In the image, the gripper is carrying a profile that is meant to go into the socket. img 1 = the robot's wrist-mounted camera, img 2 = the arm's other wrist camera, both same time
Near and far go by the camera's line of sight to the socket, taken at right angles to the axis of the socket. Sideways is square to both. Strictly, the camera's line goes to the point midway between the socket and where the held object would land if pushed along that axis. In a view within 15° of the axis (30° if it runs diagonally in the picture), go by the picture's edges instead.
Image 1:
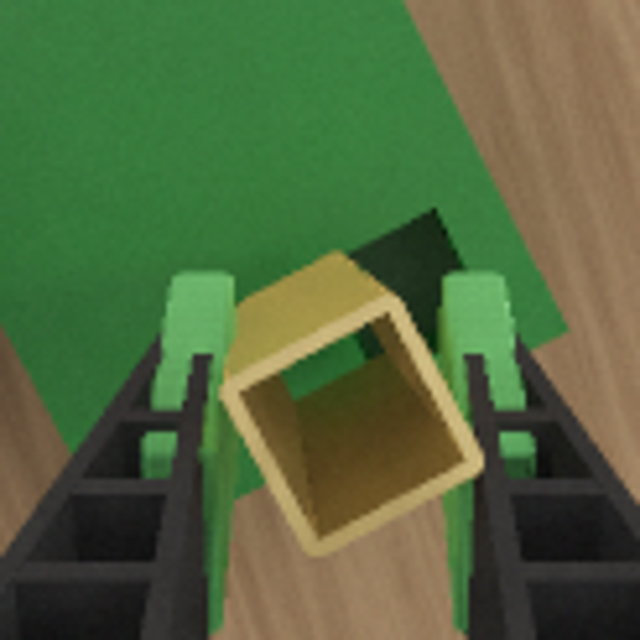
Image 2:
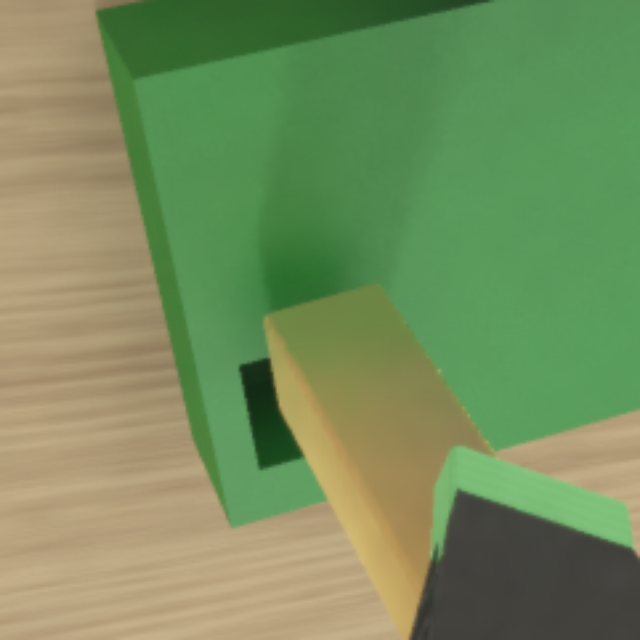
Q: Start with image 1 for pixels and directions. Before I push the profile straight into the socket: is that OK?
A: Not yet. Tilt the profile's rear end 2.1° left and 2.2° down in the image, pivoting on its tip. Move the profile 11 mm right and 4 mm up in the image. Then guide it straight in.

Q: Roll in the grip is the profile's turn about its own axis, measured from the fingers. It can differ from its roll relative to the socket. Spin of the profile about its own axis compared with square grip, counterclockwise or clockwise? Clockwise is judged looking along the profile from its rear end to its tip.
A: counterclockwise
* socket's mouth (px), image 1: (406, 296)
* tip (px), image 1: (315, 331)
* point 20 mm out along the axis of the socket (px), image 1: (415, 313)
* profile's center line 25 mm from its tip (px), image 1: (323, 350)
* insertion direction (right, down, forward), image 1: [-0.01, -0.10, 1.00]
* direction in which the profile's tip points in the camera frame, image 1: [-0.05, -0.06, 1.00]
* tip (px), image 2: (330, 349)
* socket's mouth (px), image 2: (310, 402)
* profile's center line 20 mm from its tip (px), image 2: (386, 443)
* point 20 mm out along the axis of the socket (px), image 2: (358, 488)
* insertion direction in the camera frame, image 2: [-0.37, -0.57, 0.73]
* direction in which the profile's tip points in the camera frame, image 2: [-0.38, -0.61, 0.70]
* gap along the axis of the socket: 7 mm
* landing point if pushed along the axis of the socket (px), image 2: (313, 320)
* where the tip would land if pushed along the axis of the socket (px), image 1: (316, 324)

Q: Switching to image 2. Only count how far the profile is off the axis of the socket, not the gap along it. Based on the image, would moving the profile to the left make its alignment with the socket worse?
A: No

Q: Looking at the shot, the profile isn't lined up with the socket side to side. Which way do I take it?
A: Left
